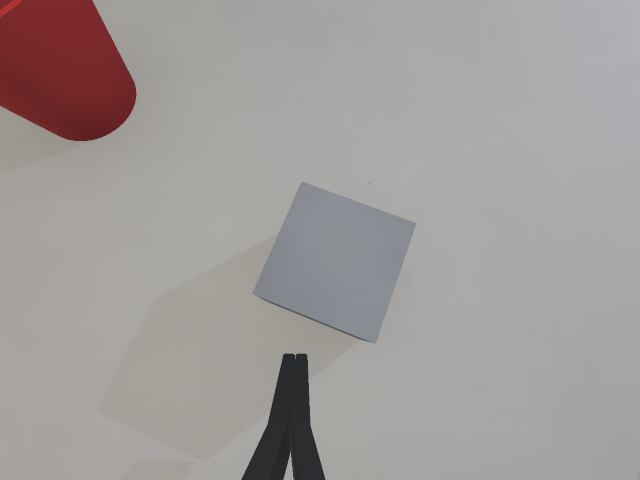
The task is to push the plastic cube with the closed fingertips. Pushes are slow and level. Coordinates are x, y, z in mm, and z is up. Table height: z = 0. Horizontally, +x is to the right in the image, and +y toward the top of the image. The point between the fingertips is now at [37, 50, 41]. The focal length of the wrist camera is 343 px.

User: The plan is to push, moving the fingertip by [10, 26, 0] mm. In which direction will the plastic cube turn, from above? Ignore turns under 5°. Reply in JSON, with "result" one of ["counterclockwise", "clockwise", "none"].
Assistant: {"result": "none"}

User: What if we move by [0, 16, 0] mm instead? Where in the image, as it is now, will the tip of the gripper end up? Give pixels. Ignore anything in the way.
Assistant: [296, 328]

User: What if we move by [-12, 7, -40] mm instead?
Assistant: [279, 346]

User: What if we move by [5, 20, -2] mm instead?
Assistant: [309, 319]

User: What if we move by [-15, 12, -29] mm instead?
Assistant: [270, 336]

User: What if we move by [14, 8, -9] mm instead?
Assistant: [331, 348]

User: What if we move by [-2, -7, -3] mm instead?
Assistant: [289, 388]
